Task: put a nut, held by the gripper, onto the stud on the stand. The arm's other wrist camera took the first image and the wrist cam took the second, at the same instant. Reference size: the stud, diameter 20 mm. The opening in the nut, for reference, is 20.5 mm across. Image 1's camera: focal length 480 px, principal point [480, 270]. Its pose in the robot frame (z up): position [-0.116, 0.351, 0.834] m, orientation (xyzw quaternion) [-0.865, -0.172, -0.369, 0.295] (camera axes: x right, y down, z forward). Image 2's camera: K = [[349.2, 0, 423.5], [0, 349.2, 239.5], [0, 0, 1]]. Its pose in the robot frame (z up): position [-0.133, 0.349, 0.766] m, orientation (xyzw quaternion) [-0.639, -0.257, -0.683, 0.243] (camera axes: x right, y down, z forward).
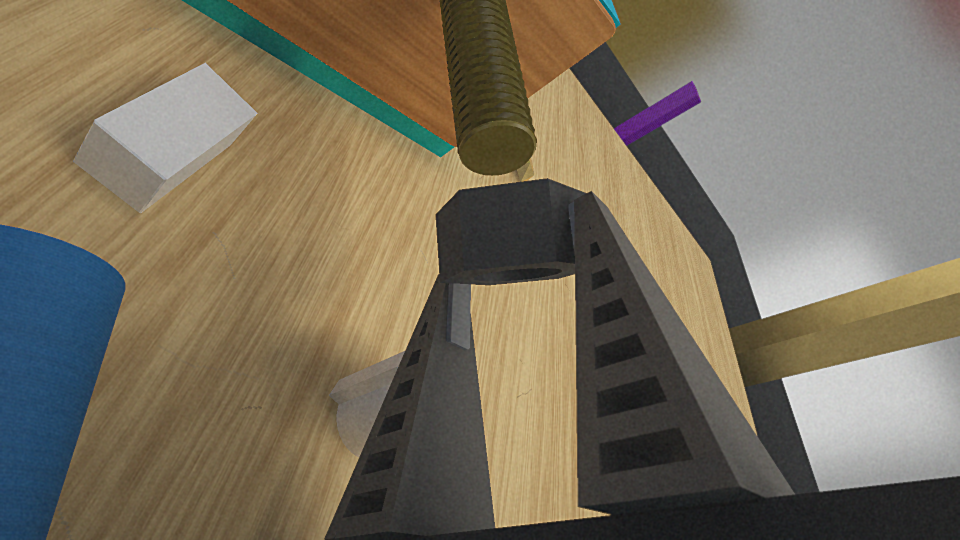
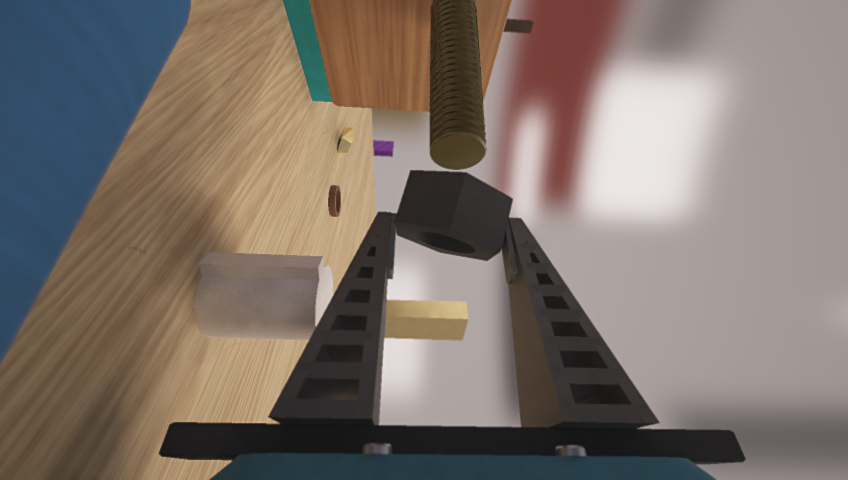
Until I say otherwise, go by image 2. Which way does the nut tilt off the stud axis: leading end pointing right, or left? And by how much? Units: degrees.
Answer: right, 16°
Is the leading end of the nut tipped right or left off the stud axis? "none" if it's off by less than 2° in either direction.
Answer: right
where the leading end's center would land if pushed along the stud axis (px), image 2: [456, 157]
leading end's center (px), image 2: [457, 193]
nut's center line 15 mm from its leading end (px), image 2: [445, 237]
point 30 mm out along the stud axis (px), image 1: [515, 258]
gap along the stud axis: 14.6 mm
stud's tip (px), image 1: [497, 152]
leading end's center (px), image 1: [511, 203]
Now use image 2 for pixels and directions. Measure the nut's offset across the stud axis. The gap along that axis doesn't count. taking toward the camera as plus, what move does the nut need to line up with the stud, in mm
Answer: +1.9 mm
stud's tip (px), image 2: [457, 153]
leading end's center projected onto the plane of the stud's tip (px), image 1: [502, 155]
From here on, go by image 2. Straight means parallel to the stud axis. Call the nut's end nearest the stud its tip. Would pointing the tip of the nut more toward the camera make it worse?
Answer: Yes
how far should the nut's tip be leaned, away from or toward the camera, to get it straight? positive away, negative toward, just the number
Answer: +11°
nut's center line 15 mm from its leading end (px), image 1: [516, 266]
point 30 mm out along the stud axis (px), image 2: [460, 233]
